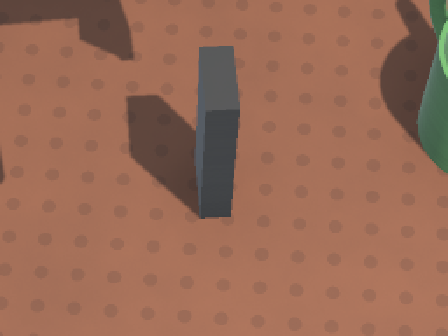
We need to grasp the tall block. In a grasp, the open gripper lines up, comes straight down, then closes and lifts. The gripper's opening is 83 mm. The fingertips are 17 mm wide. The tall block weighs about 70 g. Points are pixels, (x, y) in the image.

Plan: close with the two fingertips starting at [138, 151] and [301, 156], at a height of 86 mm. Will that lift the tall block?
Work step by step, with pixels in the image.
Way in: clear.
The fingers overlap it by 38 mm from their tips.
Width at the pads: 17 mm
Once gripped, the pads press on it head-on.
Weight: about 70 g
Center of mass: [216, 136], 18 mm horizontally from the middle of where it's gripped
The pads can hold that.
Answer: Yes
